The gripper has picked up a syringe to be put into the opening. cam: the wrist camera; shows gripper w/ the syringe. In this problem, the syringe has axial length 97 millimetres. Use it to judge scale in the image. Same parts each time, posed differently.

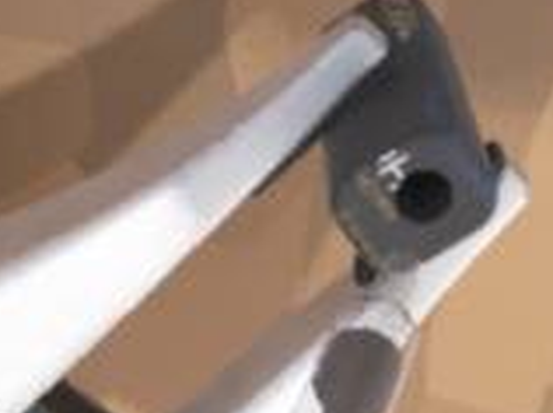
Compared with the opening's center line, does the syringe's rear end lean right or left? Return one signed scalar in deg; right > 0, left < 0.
-16
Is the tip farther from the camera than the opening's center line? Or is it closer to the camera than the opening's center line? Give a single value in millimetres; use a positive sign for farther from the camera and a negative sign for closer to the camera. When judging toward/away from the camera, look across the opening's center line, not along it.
2

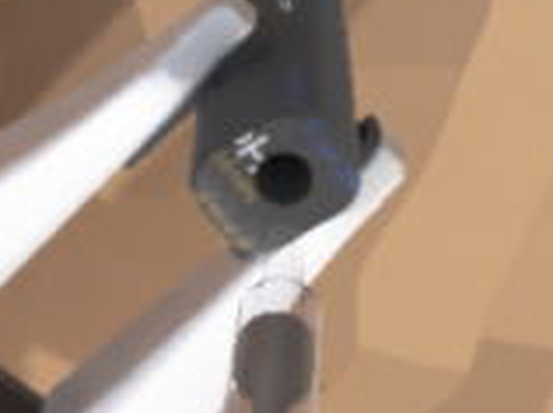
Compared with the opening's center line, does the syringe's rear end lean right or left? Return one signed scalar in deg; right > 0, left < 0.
-3
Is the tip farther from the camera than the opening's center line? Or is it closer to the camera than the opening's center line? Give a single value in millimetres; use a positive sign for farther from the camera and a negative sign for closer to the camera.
3

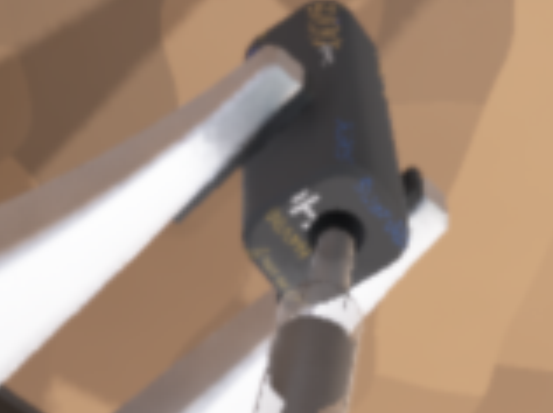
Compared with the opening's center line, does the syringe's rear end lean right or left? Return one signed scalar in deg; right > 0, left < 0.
-9
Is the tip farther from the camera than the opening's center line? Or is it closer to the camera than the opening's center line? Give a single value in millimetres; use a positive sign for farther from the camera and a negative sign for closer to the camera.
-4

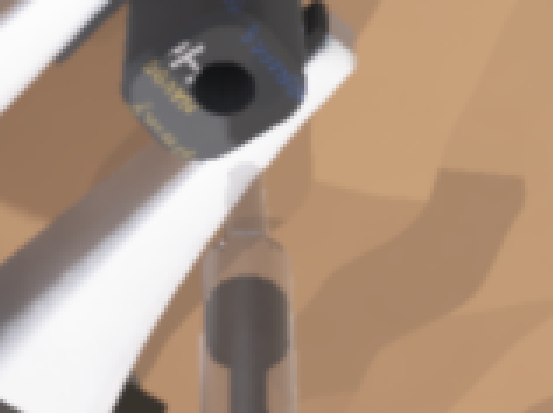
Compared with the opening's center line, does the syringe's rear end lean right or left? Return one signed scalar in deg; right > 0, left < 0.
0
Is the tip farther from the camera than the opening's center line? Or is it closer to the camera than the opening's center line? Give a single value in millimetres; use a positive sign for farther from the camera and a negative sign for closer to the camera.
8

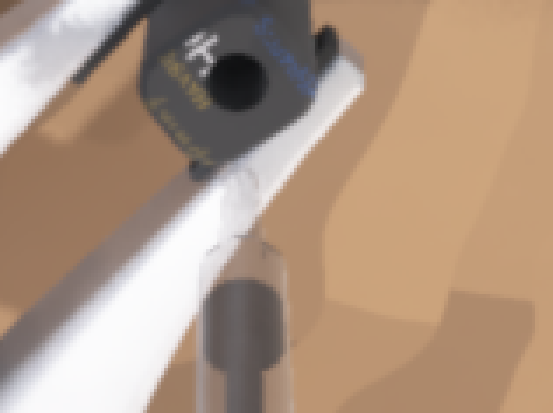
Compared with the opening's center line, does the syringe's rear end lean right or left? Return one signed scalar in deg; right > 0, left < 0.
1
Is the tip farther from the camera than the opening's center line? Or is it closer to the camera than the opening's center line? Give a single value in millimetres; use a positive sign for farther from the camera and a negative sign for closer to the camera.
8

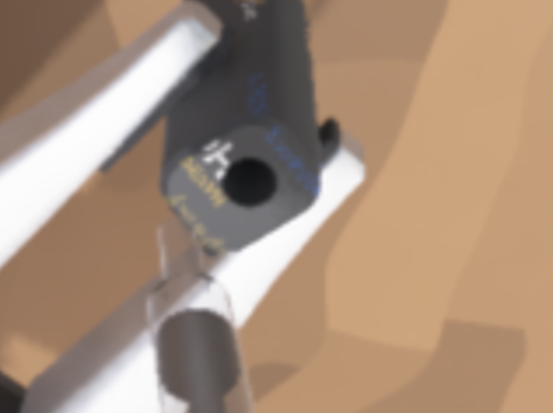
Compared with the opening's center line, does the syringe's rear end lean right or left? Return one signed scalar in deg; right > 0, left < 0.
8
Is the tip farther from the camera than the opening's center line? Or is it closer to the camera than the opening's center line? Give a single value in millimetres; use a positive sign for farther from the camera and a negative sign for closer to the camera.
-4

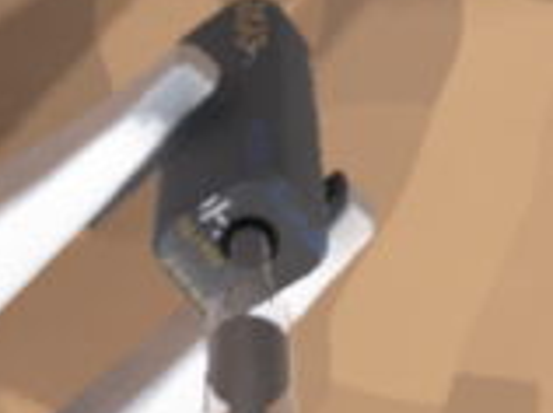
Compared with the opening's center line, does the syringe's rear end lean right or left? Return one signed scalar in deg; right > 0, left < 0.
0
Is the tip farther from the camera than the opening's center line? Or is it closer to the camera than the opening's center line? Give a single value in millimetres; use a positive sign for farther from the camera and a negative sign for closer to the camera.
0

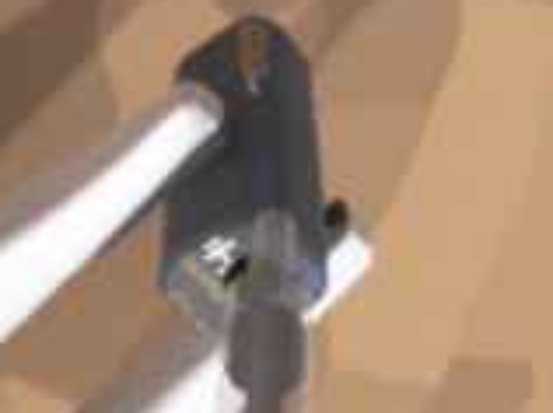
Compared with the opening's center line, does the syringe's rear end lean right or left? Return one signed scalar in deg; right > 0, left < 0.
-3
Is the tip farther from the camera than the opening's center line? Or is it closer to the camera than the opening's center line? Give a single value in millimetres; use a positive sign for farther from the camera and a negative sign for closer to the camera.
-10
